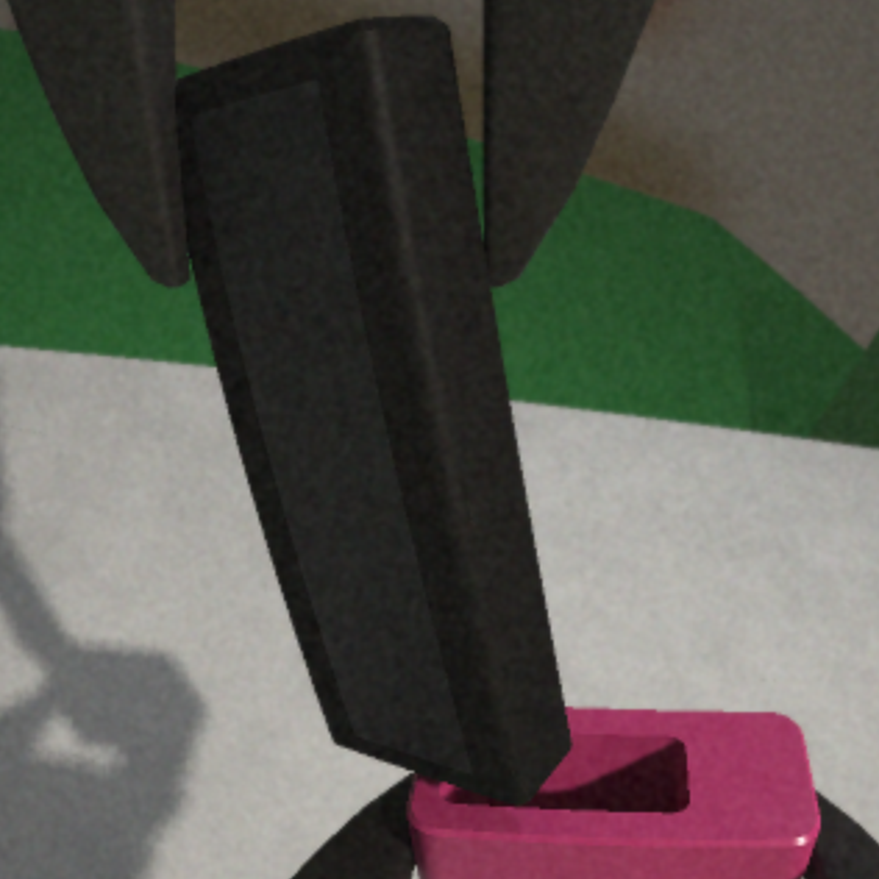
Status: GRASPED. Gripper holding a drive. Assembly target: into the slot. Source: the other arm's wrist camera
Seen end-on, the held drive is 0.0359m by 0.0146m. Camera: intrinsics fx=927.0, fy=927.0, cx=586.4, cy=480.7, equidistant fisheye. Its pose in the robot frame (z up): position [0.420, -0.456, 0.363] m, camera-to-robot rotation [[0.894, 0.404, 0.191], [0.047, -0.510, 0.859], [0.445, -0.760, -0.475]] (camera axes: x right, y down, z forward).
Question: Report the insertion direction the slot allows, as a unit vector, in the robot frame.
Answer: [0.42, 0.00, -0.91]
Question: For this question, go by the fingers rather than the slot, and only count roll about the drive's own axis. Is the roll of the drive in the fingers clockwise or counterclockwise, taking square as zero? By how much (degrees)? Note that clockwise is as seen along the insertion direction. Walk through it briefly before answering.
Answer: Across its leading end, its midline runs from (425, 774) to (471, 726)
Square in the fingers, that would run from (443, 776) to (454, 725)
So it's rolled about 27° clockwise
=> Clockwise, 27°
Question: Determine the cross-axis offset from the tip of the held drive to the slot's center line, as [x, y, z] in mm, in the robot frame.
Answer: [15.4, 2.4, 7.1]
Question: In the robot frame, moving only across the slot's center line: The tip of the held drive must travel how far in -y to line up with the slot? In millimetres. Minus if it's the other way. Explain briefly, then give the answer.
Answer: Move right ≈ 17.2 mm, along [0.90, 0.14, 0.41]
Move away from the camera ≈ 0.0 mm, along [-0.13, 0.99, -0.06]
y: 17.2 × 0.14 + 0.0 × 0.99 = 2.4 mm
=> -2.4
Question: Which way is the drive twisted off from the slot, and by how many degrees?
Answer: Clockwise, 27°
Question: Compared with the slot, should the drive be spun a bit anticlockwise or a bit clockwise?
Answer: anticlockwise
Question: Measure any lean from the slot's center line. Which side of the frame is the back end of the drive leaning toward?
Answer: Left
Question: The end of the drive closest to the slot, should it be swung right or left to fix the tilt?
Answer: It should be swung left.
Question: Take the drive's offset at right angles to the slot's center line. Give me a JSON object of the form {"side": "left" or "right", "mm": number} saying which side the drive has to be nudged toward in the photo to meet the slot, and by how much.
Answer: {"side": "right", "mm": 17.2}
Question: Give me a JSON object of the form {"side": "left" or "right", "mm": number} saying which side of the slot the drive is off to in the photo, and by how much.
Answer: {"side": "left", "mm": 17.2}
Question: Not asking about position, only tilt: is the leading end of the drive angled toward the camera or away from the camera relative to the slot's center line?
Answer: Toward
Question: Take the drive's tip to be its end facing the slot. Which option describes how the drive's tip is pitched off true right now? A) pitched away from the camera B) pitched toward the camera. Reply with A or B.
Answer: B
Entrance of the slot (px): (565, 770)
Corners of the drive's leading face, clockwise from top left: (342, 745), (388, 702), (565, 752), (522, 806)
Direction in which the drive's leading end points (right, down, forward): [0.13, 0.91, 0.40]
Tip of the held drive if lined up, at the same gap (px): (566, 746)
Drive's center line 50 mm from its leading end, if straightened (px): (424, 448)
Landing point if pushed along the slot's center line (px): (451, 773)
